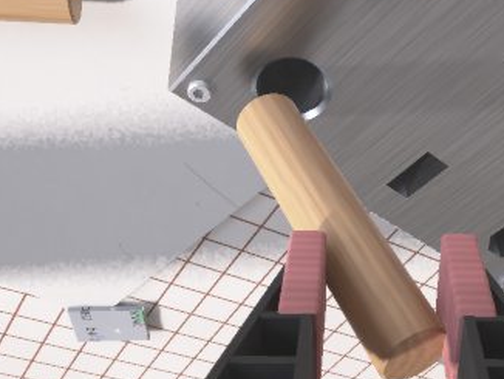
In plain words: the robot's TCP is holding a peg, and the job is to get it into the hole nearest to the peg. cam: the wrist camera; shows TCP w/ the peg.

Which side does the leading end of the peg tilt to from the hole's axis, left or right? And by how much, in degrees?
Left, 21°
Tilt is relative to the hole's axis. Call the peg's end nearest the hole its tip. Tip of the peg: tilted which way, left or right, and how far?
21° to the left
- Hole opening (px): (291, 90)
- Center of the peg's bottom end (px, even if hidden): (265, 118)
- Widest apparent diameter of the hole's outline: 71 px
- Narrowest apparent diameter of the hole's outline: 57 px
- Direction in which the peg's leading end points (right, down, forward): [-0.46, -0.70, 0.54]
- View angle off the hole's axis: 38°
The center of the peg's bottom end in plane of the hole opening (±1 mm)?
No
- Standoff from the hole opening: 9 mm
